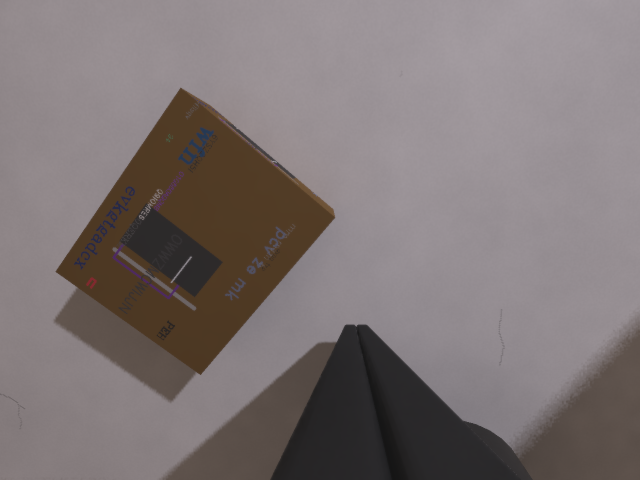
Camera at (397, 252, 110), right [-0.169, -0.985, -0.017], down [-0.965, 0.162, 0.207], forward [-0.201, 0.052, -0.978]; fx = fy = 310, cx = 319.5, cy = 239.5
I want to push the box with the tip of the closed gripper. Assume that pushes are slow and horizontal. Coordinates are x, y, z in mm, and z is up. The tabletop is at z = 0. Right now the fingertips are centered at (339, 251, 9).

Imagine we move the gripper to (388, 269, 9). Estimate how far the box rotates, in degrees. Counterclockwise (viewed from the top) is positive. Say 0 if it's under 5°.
27

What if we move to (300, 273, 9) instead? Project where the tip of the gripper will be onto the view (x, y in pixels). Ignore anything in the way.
(314, 438)

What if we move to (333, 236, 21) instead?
(409, 368)
